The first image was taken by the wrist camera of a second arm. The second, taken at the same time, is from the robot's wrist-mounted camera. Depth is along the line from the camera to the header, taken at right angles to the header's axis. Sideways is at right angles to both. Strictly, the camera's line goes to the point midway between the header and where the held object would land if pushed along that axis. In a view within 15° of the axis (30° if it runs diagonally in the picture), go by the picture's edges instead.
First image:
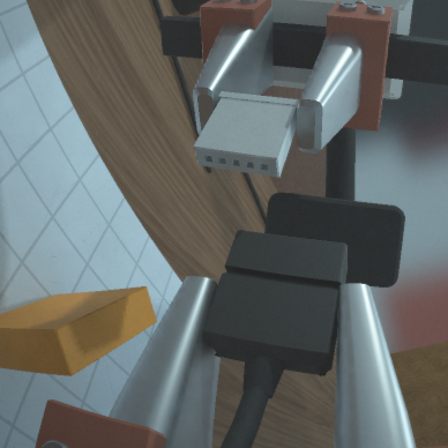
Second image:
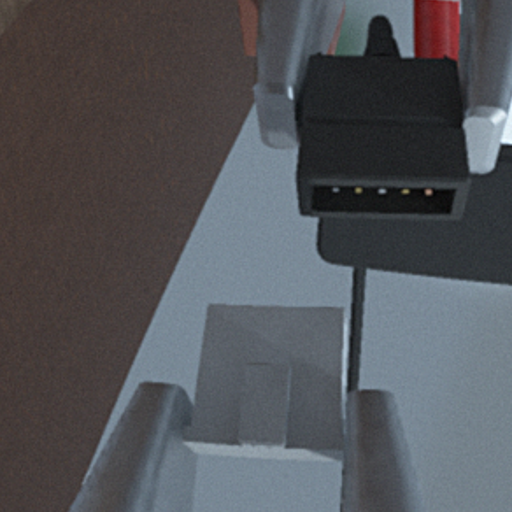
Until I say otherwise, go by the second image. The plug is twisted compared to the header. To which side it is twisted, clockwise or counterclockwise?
Counterclockwise

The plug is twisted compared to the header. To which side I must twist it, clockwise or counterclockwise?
Clockwise

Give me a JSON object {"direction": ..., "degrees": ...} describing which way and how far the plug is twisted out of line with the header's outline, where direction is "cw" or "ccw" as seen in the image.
{"direction": "ccw", "degrees": 3}

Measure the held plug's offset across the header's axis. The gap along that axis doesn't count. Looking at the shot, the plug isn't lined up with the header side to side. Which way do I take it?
Right

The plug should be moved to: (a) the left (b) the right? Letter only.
b

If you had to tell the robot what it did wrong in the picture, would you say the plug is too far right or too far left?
I'd say it's too far left.

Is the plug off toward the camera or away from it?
away

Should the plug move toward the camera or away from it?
toward

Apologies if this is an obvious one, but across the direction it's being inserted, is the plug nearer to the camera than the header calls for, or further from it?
further
